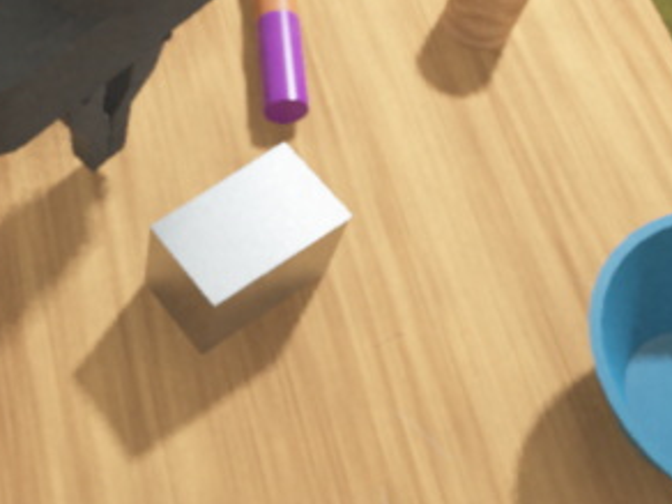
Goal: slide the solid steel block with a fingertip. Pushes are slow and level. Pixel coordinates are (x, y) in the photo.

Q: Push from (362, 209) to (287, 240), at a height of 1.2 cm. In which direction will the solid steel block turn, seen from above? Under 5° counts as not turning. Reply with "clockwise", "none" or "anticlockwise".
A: none
